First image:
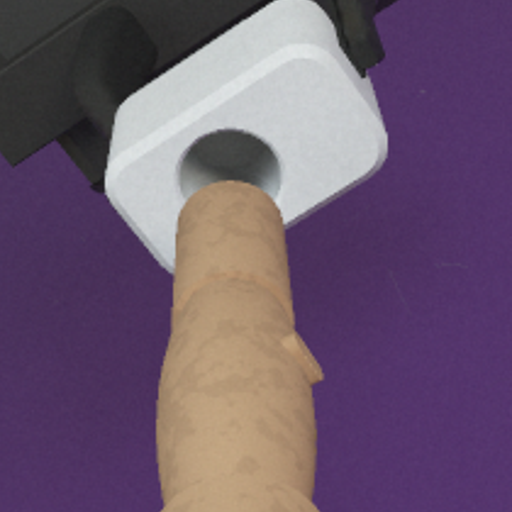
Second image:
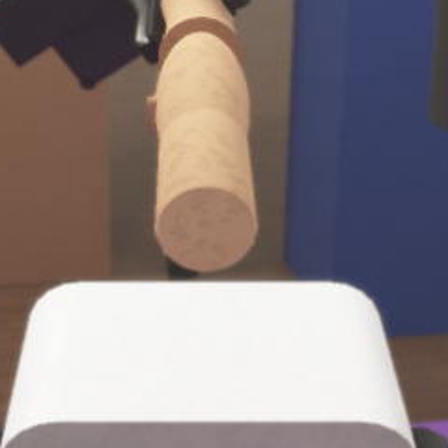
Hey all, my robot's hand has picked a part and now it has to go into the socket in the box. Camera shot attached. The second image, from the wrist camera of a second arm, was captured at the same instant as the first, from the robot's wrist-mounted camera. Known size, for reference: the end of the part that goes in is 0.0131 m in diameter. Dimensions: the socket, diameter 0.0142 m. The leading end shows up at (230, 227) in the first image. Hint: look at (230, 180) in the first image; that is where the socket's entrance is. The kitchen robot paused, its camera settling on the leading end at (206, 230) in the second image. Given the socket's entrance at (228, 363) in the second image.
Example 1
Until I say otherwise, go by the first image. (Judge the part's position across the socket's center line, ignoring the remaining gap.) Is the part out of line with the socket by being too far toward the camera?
Yes

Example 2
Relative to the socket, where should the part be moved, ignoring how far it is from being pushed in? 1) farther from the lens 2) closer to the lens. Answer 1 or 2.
1

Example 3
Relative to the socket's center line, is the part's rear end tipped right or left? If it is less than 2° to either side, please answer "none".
none
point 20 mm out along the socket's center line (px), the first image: (232, 247)
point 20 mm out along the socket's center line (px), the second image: (222, 264)
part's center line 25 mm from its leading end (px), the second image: (203, 143)
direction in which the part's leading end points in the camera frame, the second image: [0.00, 0.42, -0.91]
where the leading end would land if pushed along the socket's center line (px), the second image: (209, 337)
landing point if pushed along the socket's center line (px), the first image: (228, 153)
